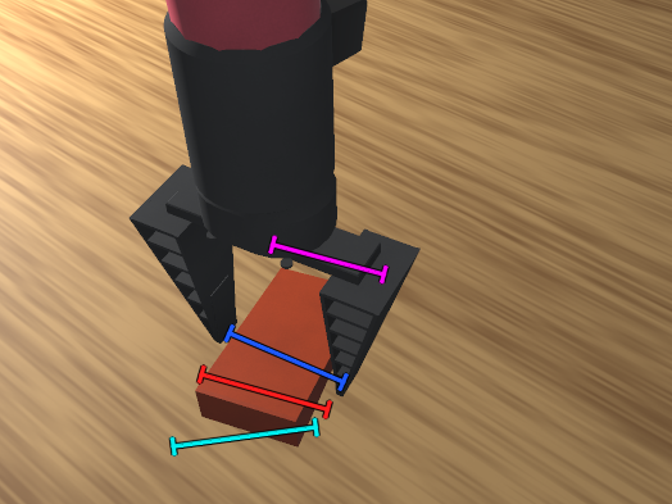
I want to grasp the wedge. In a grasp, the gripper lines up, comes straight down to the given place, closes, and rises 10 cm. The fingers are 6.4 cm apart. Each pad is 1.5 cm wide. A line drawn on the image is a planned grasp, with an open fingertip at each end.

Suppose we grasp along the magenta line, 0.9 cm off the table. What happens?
The fingers miss it, and close on air.
